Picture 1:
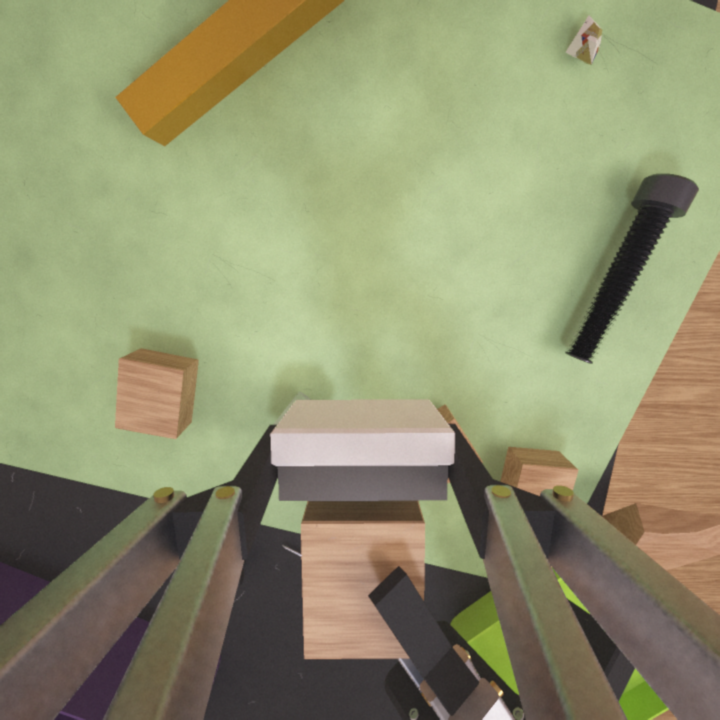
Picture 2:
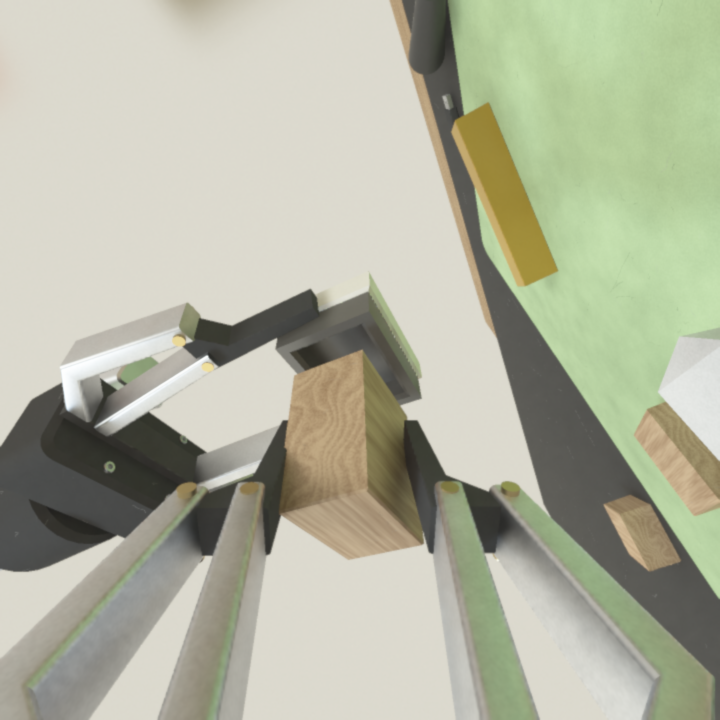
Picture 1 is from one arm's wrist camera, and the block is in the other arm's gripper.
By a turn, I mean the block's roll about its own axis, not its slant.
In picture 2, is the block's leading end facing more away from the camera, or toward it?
Away

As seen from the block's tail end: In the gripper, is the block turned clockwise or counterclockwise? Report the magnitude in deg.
Counterclockwise, 27 degrees

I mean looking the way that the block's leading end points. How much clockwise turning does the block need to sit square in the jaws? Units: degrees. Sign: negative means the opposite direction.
27

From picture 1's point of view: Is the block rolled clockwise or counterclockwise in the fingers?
Clockwise
